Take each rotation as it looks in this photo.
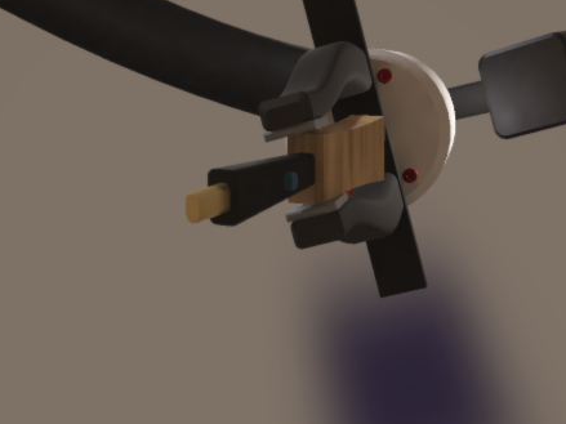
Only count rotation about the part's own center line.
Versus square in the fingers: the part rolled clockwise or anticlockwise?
clockwise
